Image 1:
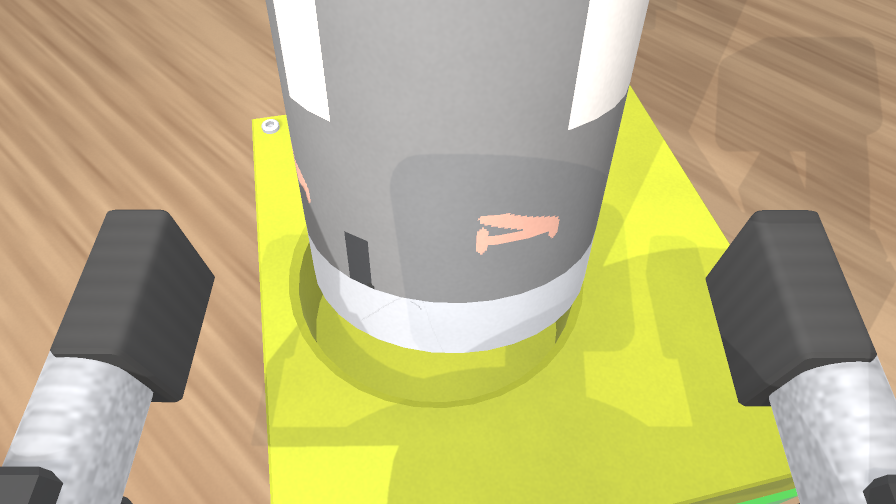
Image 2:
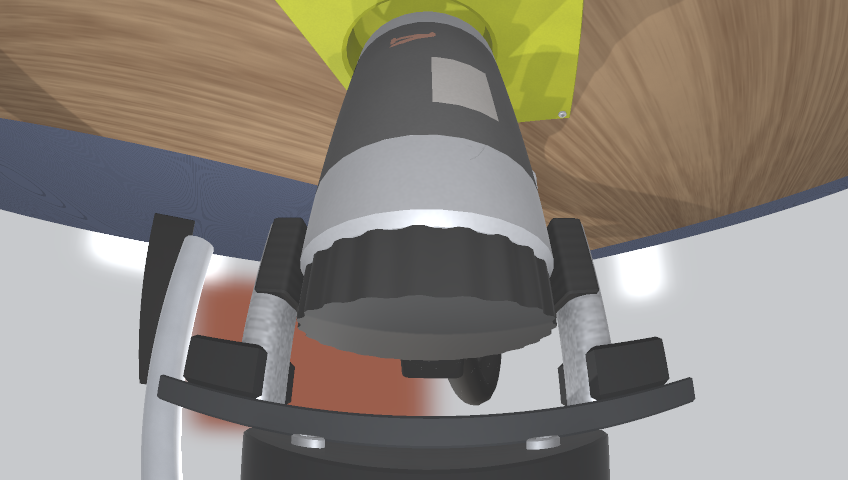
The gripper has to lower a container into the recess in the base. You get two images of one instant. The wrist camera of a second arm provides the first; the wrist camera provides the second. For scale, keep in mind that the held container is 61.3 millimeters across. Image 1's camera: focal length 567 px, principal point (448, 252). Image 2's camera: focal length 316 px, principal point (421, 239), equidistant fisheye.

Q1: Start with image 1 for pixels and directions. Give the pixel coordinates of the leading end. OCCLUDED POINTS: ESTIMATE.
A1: (449, 255)
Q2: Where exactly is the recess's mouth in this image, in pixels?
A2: (437, 265)
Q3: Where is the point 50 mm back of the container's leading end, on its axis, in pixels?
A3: (455, 38)
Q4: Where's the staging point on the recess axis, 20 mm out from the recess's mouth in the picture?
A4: (437, 214)
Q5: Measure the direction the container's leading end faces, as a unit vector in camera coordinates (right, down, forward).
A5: [-0.02, 0.77, 0.64]
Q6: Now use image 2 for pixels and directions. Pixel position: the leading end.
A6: (426, 72)
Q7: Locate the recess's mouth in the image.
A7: (419, 58)
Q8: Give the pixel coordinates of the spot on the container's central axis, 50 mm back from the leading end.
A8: (427, 143)
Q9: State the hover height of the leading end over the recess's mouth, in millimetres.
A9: 8 mm
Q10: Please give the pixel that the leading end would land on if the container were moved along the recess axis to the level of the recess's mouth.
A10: (426, 61)
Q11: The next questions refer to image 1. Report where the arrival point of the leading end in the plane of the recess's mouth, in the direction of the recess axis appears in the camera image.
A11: (449, 273)
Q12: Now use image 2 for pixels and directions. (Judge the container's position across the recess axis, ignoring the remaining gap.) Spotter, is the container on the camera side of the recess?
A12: No
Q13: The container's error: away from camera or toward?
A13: Away from the camera.
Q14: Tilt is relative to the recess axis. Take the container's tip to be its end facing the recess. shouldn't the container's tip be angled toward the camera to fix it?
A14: yes
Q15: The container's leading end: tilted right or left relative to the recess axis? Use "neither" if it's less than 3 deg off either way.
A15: neither
